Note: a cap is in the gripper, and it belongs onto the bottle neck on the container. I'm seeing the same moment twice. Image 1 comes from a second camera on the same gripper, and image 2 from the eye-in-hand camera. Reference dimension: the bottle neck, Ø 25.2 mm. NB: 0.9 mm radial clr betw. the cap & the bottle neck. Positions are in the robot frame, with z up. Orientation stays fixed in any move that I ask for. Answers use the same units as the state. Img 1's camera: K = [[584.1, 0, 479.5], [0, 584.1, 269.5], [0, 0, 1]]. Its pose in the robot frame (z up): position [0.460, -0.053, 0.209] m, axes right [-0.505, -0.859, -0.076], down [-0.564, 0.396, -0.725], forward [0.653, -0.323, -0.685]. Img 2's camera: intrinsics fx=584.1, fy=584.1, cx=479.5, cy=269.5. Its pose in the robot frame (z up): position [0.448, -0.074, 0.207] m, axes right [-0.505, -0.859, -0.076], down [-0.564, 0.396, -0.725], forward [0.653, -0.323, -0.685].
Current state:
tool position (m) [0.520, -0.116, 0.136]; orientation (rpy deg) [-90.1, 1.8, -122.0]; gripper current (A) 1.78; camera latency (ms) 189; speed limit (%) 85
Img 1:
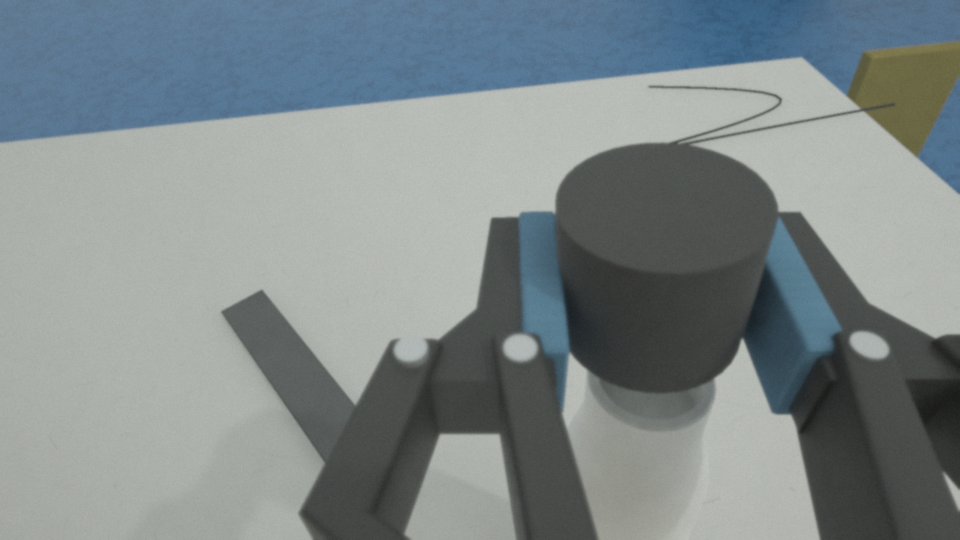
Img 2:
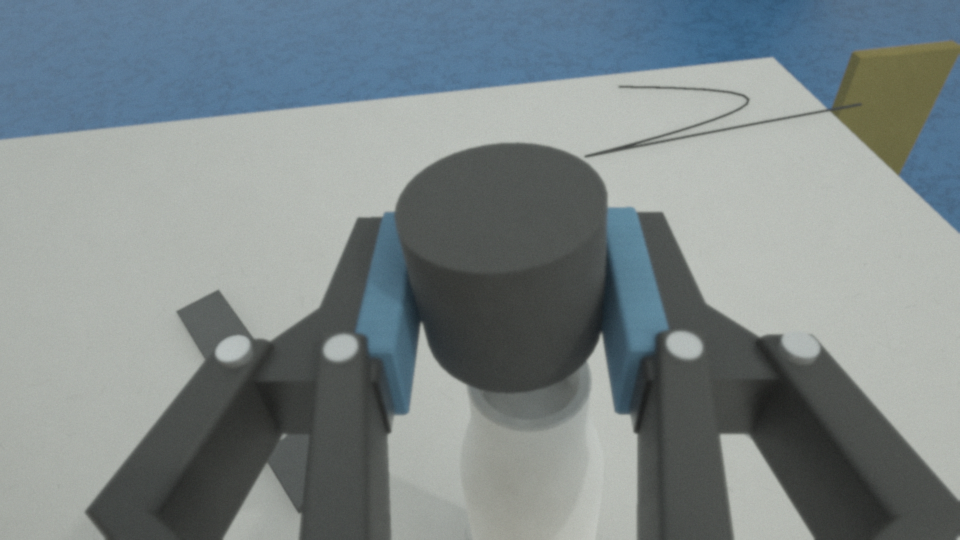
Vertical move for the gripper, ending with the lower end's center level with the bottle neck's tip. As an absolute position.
[0.520, -0.116, 0.120]

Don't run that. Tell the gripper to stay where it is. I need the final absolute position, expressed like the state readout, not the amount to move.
[0.520, -0.116, 0.136]

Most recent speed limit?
85%
